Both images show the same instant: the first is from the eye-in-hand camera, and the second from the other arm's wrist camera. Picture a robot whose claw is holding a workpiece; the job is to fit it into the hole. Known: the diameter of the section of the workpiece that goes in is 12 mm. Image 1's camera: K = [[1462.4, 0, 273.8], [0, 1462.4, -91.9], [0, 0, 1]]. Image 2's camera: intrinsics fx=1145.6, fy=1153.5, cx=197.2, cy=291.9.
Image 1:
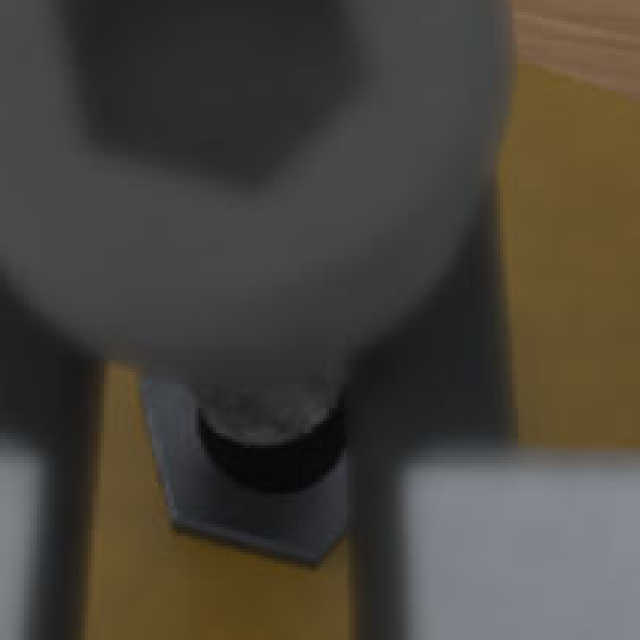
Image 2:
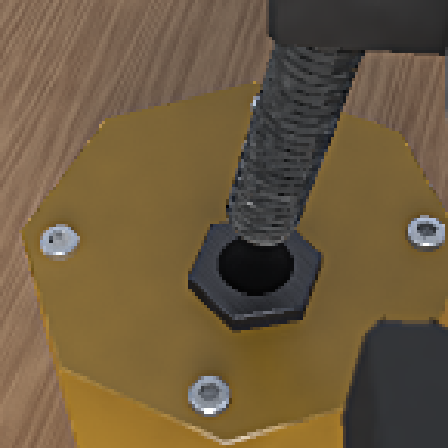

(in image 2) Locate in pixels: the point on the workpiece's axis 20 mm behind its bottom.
x=288, y=137
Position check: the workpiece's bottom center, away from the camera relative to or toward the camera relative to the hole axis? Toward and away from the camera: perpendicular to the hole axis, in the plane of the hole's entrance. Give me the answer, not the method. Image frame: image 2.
toward
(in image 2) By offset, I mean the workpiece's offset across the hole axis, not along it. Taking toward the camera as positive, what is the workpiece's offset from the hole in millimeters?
1.4 mm
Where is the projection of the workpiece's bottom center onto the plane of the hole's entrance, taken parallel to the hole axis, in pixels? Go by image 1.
x=259, y=421
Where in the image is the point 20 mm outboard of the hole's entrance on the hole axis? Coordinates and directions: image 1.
x=285, y=325
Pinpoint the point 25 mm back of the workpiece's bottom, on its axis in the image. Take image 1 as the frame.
x=255, y=299
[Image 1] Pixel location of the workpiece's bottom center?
x=265, y=362
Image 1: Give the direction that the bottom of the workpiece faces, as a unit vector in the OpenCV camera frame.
[0.02, 0.43, 0.90]
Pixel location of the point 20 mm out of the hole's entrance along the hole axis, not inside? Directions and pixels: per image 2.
x=257, y=187
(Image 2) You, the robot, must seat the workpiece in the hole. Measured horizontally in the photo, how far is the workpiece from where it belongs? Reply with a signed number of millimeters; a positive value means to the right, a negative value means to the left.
+0.7 mm
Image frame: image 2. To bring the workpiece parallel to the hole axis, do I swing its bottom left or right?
right
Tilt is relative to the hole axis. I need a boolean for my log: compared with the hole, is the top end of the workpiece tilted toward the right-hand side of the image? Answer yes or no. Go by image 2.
yes
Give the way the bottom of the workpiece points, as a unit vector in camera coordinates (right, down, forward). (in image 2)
[-0.15, 0.51, 0.85]
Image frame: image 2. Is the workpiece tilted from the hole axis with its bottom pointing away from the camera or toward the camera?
away
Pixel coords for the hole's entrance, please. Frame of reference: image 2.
x=255, y=264
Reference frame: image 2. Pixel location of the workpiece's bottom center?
x=261, y=216
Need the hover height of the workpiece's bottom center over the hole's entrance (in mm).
14.6 mm
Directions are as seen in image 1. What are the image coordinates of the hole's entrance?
x=275, y=411
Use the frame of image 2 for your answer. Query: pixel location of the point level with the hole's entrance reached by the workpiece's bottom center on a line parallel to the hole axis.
x=259, y=270
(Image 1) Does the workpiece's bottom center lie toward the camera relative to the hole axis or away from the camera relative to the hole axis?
toward
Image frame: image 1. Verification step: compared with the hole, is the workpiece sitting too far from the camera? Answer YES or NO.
NO
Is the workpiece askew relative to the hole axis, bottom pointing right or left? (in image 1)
right
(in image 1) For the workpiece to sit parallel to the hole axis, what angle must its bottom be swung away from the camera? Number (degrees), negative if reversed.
-11
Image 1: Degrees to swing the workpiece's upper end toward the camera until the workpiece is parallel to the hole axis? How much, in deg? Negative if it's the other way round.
-11
